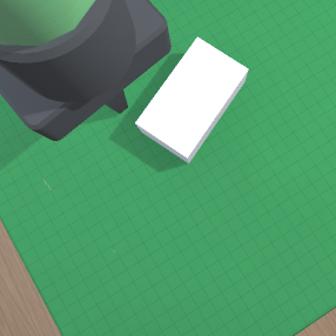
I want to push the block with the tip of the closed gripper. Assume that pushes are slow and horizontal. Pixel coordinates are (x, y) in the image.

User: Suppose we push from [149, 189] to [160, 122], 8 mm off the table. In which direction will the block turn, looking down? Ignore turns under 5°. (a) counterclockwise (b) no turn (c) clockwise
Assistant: c
